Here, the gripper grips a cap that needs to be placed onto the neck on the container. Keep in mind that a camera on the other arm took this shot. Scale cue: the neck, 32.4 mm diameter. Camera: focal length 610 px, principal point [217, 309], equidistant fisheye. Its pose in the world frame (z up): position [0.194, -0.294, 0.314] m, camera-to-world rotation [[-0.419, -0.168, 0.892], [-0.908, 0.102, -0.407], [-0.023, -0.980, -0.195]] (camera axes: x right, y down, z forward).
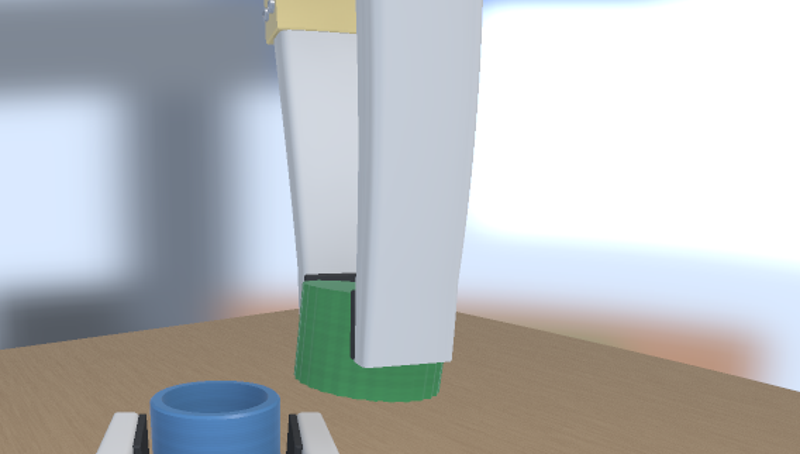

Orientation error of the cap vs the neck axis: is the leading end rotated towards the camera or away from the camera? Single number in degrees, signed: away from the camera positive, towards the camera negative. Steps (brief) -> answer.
If it were straight, the cap would be seen about 75° from end-on
It's seen about 77° from end-on
Its back end leans 77 - 75 = 2° away from the camera, so its leading end points towards the camera
Answer: -2
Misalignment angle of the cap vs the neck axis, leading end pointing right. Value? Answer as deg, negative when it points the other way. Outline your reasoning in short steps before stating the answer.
Leading end at [366, 381]
10 mm back along its center line: [371, 342]
If it were straight, that would be at [367, 342]
The difference has a component of 3.9 px right
At about 4.0 px/mm, that's 3.9 / 4.0 = 1.0 mm
Its back end leans asin(1.0 / 10) = 6° that way, so its leading end points left
Answer: -6
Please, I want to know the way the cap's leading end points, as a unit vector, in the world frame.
[-0.02, 0.11, -0.99]
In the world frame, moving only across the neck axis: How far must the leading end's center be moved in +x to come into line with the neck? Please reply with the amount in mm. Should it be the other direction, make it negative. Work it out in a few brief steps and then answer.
Move right ≈ -37.8 mm, along [-0.52, -0.85, 0.01]
Move away from the camera ≈ -3.0 mm, along [0.85, -0.52, -0.05]
x: -37.8 × -0.52 + -3.0 × 0.85 = 17.1 mm
Answer: 17.1
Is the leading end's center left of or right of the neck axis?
right
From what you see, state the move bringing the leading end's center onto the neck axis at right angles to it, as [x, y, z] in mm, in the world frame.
[17.1, 33.8, -0.2]
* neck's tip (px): [214, 396]
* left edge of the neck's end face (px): [153, 395]
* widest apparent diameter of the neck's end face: 125 px
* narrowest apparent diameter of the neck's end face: 35 px
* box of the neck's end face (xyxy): [152, 380, 277, 416]
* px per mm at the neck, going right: 4.0
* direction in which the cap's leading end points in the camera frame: [-0.07, 0.99, 0.13]
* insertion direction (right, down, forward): [0.03, 0.99, 0.14]
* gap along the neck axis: 2.8 mm
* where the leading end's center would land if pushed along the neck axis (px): [366, 392]
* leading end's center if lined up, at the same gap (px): [214, 385]
